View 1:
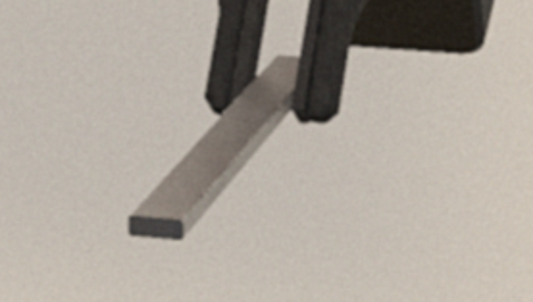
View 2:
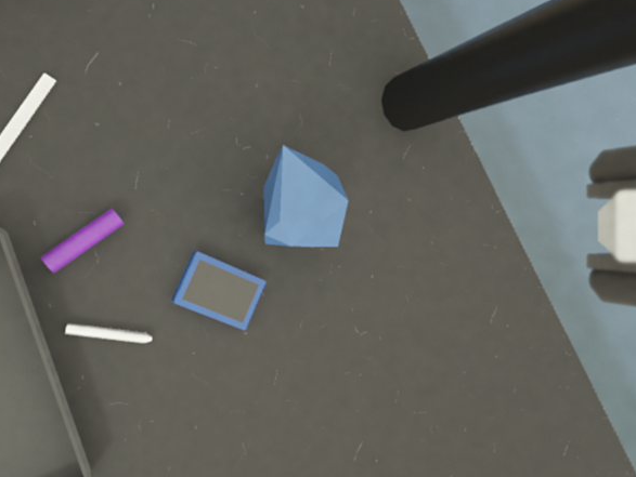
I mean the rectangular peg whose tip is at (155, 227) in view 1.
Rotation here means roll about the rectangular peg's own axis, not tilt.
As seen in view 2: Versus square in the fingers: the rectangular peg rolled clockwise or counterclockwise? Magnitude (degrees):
0°
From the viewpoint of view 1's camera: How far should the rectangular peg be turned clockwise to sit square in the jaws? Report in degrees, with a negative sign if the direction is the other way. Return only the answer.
0
